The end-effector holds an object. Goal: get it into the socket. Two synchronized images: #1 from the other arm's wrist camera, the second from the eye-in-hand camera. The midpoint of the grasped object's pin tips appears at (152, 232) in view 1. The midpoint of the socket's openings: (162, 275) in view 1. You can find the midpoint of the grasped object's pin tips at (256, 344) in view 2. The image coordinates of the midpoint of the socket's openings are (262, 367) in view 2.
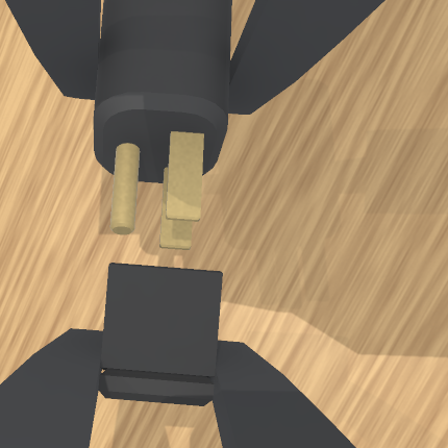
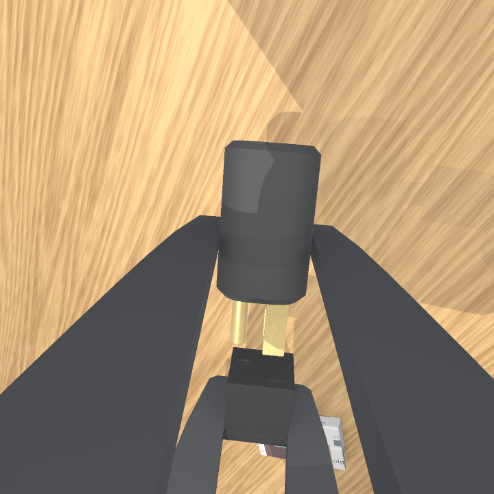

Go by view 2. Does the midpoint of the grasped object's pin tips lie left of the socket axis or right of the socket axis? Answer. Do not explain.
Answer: left

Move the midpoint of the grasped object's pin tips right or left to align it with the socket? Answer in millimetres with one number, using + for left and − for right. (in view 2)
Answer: -2.7

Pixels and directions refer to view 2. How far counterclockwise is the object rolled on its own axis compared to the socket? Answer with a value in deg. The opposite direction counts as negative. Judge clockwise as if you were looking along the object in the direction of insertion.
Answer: 1

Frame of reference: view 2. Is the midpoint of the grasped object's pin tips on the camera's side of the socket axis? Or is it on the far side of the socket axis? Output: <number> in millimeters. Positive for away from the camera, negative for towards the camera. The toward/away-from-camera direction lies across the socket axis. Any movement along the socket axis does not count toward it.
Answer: 0.5

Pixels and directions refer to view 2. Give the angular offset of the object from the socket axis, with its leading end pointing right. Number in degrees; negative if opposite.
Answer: 1

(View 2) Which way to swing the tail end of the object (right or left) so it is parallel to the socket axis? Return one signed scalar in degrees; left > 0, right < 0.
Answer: -1

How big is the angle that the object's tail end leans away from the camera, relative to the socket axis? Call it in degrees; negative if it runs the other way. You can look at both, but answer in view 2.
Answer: 12

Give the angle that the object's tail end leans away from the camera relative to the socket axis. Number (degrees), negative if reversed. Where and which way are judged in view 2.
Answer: 12
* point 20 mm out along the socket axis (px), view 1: (171, 172)
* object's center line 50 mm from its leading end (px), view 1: (165, 14)
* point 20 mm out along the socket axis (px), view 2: (268, 314)
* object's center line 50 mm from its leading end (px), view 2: (270, 182)
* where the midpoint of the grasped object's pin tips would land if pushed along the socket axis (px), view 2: (253, 365)
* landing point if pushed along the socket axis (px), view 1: (148, 274)

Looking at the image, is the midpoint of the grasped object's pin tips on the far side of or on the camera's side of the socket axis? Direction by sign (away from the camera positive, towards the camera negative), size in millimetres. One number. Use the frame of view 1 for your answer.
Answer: 0.5
